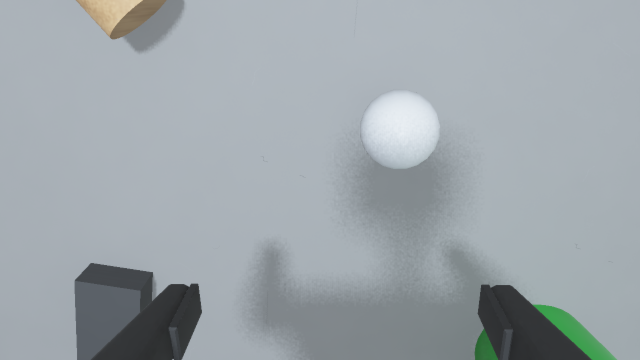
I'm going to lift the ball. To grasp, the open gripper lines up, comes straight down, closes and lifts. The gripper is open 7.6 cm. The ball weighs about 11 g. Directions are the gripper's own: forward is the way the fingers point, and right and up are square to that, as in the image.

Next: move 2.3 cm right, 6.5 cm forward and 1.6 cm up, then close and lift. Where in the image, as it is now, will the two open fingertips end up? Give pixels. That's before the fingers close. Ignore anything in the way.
(300, 165) and (497, 164)

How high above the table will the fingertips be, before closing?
3.5 cm

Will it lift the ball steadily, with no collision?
No.
